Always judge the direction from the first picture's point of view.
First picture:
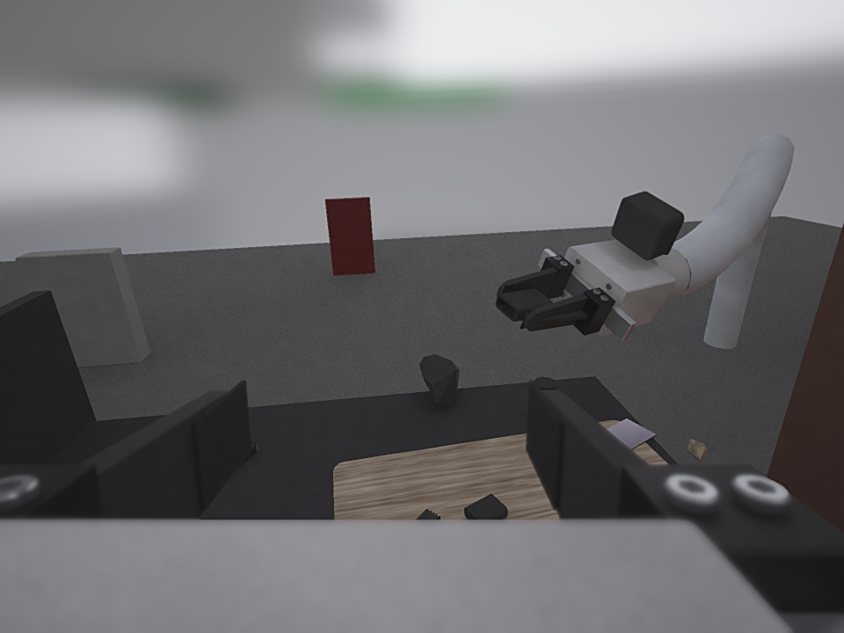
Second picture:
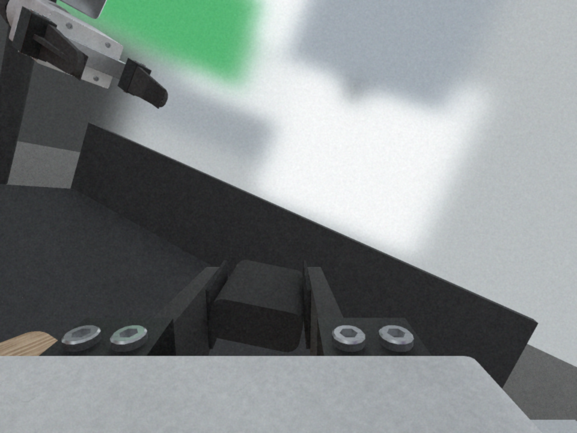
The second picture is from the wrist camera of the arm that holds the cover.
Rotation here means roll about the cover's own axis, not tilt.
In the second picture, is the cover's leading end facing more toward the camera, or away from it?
away
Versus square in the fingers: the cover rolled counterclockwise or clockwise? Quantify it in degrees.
11° counterclockwise
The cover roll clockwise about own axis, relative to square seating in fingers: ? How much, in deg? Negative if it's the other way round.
-11
